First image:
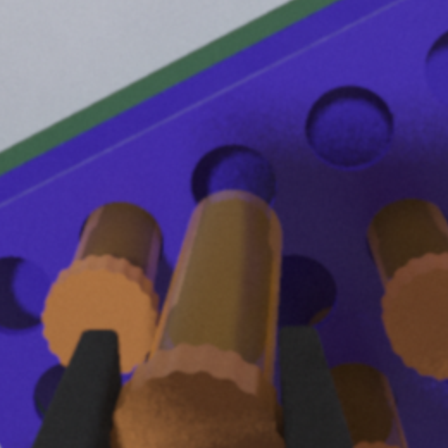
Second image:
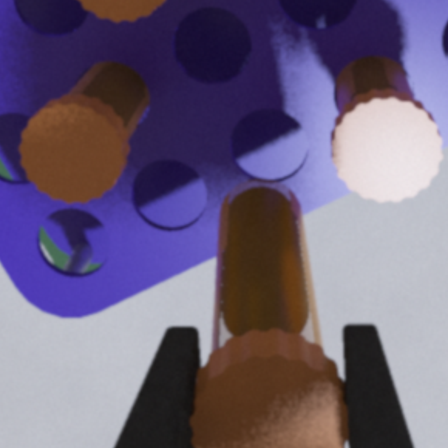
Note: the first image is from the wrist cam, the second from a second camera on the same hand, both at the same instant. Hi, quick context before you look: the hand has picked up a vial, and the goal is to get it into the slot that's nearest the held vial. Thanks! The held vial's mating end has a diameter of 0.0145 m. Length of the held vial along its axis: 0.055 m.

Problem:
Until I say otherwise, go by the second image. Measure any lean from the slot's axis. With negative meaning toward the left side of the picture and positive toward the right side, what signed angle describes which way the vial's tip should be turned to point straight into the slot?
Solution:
+4°

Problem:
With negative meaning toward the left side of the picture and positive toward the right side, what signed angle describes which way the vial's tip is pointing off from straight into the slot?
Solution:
-4°

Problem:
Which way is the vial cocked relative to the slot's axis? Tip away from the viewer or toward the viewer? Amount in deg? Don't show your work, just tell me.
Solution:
1° away

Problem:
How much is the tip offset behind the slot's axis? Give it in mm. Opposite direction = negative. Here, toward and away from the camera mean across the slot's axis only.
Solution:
2.5
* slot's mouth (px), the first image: [233, 186]
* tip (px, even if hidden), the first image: [235, 232]
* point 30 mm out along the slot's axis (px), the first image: [234, 256]
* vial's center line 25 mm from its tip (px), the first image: [221, 310]
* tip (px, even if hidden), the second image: [260, 215]
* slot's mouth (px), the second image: [268, 146]
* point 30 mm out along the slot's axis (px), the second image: [260, 210]
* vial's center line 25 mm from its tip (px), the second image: [264, 290]
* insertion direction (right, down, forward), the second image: [0.09, -0.20, 0.98]
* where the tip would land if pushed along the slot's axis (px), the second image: [268, 158]
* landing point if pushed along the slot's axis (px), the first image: [234, 172]

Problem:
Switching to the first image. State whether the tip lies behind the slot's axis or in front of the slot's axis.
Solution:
in front

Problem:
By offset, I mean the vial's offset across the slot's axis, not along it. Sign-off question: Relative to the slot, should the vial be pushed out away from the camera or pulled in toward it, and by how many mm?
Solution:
Out away from the camera, 2.5 mm
